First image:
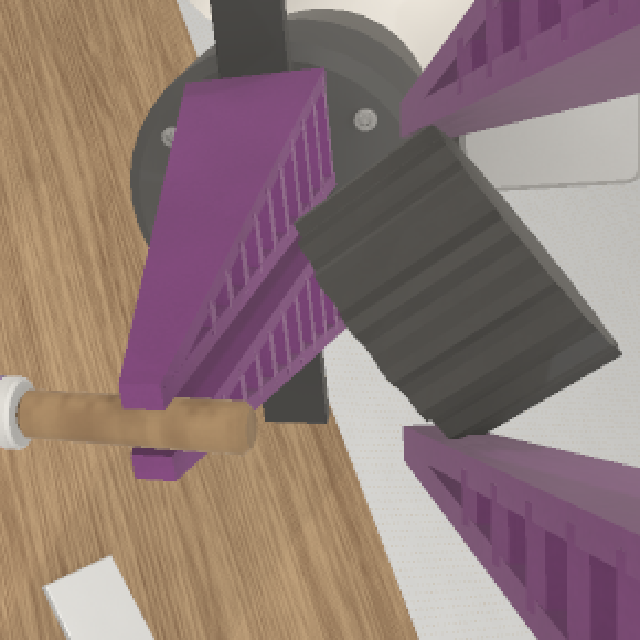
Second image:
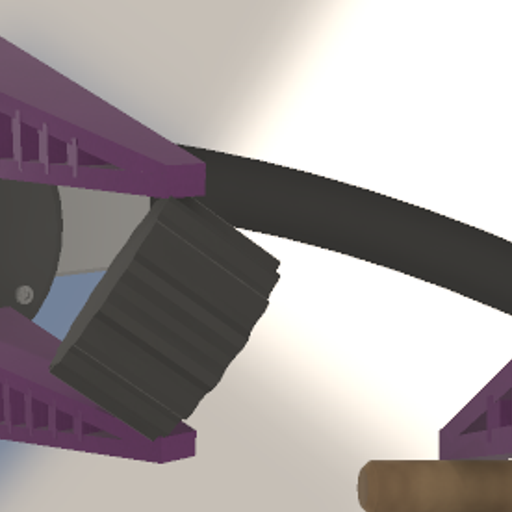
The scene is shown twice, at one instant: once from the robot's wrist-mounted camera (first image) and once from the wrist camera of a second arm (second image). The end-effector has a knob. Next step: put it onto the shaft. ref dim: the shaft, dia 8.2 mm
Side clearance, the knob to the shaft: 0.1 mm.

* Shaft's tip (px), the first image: (251, 428)
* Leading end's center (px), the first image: (381, 326)
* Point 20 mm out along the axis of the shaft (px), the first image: (393, 437)
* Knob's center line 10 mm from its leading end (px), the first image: (451, 281)
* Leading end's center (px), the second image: (211, 351)
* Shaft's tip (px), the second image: (362, 487)
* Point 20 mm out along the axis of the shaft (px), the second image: (226, 487)
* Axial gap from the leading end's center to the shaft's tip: 2.14 cm
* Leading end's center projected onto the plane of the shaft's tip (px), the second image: (347, 350)
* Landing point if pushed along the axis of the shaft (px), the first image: (215, 323)
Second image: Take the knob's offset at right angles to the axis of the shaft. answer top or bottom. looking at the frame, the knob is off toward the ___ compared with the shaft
top
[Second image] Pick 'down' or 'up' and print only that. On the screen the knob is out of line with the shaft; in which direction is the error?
up
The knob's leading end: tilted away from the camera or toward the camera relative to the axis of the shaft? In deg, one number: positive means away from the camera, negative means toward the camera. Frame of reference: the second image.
11
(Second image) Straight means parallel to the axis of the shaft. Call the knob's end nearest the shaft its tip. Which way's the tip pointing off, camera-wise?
Away from the camera.
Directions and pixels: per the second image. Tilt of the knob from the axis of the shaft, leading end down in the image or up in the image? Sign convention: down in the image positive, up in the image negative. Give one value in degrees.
33
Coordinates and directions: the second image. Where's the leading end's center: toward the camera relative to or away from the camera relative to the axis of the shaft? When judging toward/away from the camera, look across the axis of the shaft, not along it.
Away
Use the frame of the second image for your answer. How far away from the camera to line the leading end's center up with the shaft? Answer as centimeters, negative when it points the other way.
-1.09
